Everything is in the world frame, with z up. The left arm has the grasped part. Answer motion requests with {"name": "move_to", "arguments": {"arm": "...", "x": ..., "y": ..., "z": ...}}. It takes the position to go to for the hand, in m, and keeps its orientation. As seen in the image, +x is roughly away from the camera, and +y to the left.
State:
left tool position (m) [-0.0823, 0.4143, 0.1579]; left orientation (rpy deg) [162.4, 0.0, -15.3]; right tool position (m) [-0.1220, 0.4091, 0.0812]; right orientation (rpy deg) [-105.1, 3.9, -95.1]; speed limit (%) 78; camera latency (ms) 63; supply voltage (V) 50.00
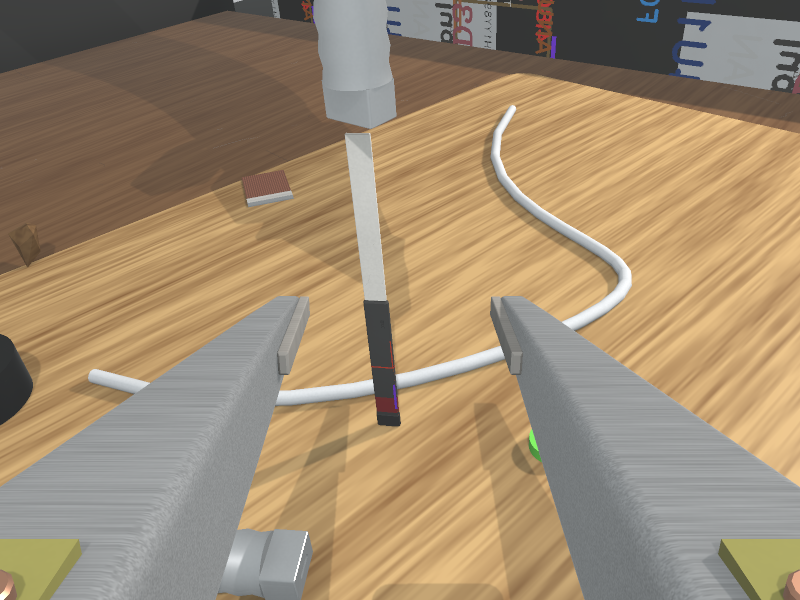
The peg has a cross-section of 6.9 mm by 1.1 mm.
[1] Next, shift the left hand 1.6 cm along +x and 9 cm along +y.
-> {"name": "move_to", "arguments": {"arm": "left", "x": -0.0663, "y": 0.5043, "z": 0.1579}}
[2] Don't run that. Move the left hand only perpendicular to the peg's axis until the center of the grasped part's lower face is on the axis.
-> {"name": "move_to", "arguments": {"arm": "left", "x": -0.0820, "y": 0.4158, "z": 0.1579}}
